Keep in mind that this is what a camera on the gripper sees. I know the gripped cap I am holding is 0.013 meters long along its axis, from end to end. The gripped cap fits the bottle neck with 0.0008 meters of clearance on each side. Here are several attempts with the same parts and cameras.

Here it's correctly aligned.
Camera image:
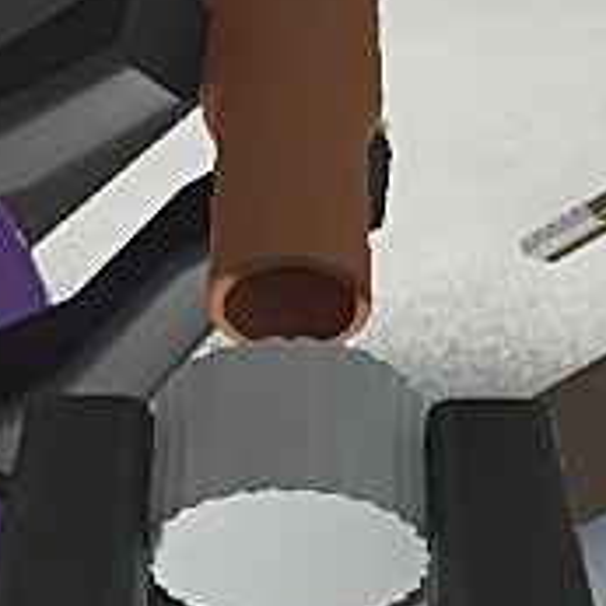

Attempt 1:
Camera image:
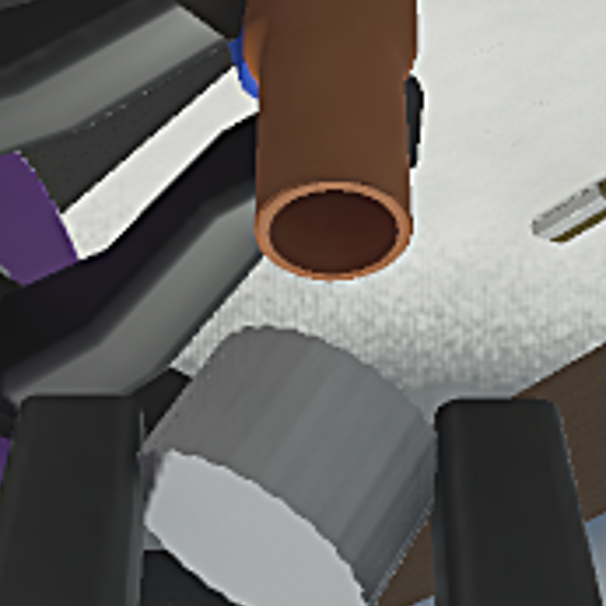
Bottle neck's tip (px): [333, 233]

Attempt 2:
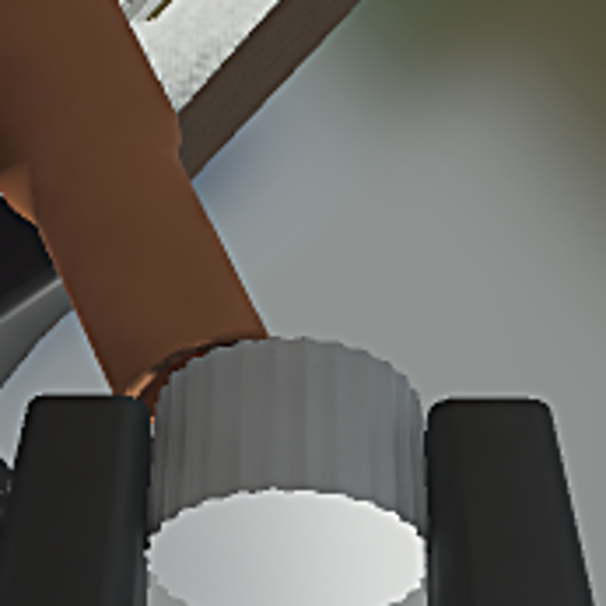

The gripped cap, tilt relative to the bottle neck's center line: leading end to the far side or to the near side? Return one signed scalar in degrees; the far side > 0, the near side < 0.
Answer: +17
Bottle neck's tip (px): [198, 380]
